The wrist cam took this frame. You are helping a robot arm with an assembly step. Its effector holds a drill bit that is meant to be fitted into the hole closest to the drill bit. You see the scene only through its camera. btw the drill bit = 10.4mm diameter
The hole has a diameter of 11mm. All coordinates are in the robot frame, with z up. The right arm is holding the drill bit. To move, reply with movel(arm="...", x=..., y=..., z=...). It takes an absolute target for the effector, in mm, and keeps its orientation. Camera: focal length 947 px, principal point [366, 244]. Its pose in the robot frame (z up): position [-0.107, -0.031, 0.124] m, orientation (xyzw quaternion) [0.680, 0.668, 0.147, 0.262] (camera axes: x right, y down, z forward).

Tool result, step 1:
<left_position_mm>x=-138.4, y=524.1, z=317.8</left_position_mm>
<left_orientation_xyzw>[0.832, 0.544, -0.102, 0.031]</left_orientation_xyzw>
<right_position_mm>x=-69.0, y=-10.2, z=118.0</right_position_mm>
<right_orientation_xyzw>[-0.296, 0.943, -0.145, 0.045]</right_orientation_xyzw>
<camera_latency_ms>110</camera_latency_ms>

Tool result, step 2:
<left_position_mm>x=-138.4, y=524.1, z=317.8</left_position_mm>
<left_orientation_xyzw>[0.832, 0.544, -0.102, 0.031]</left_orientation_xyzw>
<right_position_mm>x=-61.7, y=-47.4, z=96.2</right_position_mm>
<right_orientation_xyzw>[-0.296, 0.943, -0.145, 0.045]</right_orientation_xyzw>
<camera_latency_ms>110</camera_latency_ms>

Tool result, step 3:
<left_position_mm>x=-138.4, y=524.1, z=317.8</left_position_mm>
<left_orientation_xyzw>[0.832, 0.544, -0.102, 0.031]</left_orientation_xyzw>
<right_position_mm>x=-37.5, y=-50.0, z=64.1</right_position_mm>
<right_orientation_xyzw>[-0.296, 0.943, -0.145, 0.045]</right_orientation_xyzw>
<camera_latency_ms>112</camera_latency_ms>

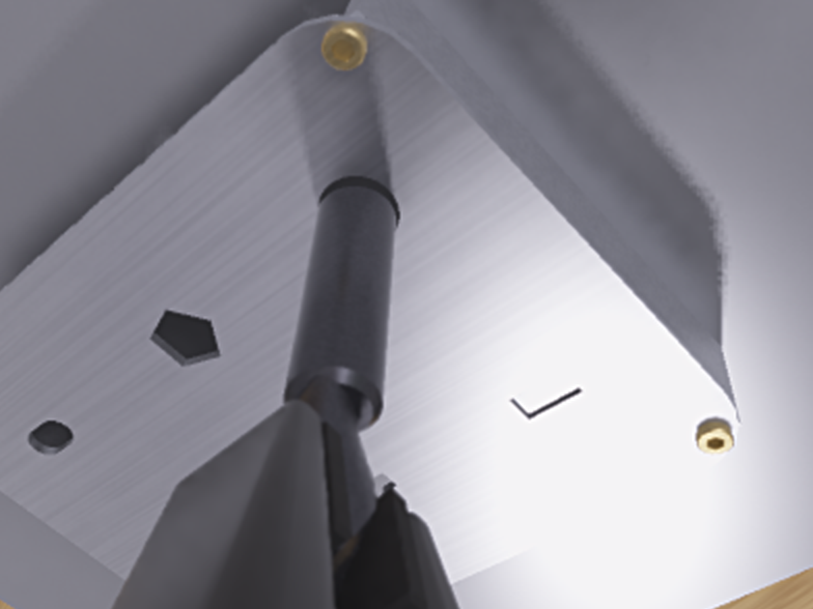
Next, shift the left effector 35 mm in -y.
movel(arm="left", x=-138.4, y=489.1, z=317.8)

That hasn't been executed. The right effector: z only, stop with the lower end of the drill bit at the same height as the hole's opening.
movel(arm="right", x=-37.5, y=-50.0, z=63.5)
